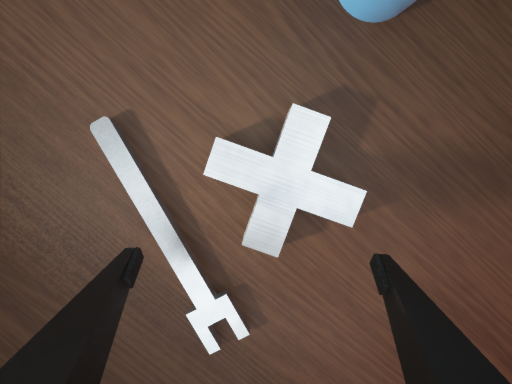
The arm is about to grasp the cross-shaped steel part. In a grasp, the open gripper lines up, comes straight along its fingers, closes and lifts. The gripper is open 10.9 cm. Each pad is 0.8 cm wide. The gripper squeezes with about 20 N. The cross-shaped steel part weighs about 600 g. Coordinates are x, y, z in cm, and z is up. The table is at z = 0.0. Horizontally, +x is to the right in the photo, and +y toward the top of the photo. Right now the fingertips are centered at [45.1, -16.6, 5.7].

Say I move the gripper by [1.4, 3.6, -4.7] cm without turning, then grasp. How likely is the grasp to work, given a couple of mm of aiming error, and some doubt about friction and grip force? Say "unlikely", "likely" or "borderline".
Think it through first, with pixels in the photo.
Open fingertips: [192, 172] and [367, 176]
Their height above the table: 1.0 cm
Way in: clear.
The fingers overlap it by 1.5 cm from their tips.
Width at the pads: 9.6 cm
Once gripped, the pads press on it head-on.
Weight: about 600 g
Center of mass: [283, 181]
The pads can hold that.
Answer: likely
